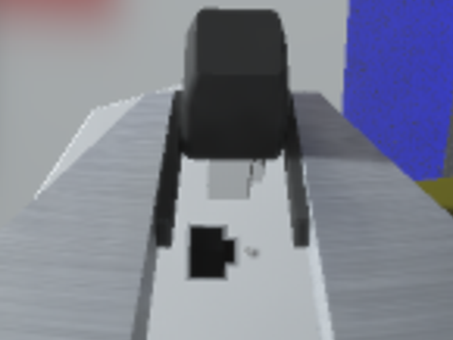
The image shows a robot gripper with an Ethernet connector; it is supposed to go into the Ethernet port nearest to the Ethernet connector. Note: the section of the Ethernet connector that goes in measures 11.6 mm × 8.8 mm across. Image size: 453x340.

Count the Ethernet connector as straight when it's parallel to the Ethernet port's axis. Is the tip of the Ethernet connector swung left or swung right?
It's swung left.
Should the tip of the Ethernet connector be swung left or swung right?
It should be swung right.
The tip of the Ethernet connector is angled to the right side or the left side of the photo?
It is angled to the left side.
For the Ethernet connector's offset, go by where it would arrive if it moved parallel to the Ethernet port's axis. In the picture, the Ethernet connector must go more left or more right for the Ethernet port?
More left
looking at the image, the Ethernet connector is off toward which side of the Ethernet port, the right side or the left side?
the right side
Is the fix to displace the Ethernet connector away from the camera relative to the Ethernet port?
Yes
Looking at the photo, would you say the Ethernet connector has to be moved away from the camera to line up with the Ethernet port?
Yes
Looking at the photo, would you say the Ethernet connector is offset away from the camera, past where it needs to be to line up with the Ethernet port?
No
